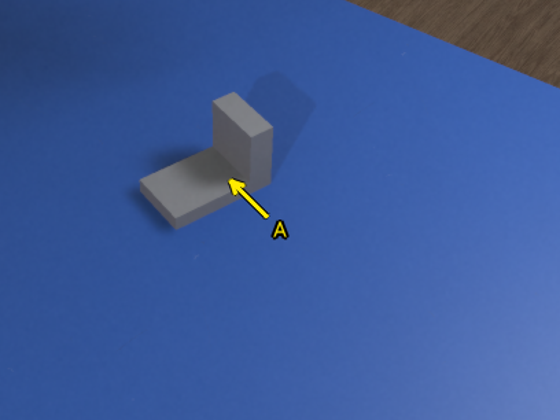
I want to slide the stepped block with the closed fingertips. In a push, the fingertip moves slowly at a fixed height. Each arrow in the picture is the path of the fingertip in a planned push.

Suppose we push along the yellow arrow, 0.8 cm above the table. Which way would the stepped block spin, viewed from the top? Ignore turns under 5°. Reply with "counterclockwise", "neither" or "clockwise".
neither
